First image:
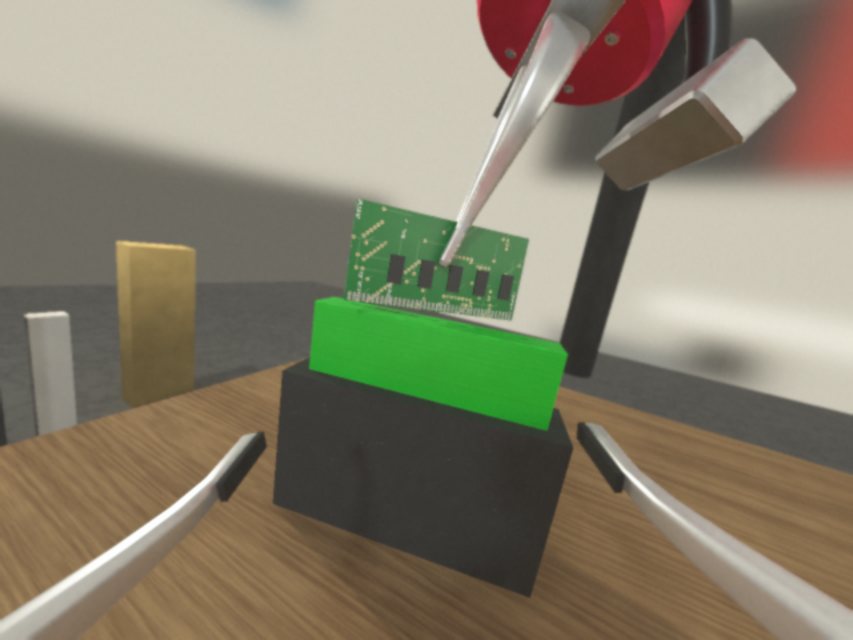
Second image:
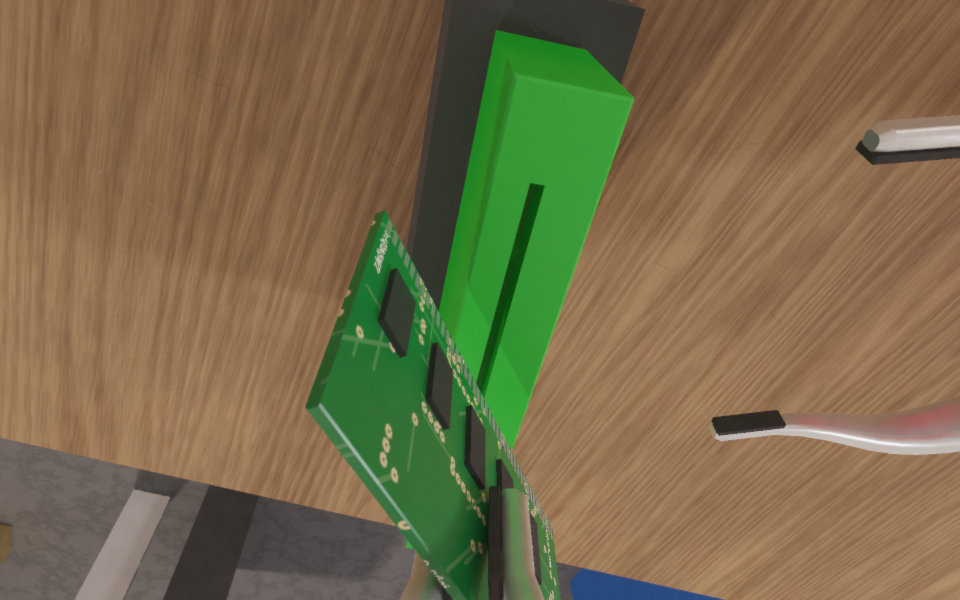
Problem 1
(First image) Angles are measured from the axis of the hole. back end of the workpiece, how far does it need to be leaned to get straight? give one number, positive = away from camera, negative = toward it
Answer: -3.3°

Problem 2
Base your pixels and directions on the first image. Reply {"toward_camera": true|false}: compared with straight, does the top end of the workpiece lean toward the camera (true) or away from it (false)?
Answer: {"toward_camera": false}
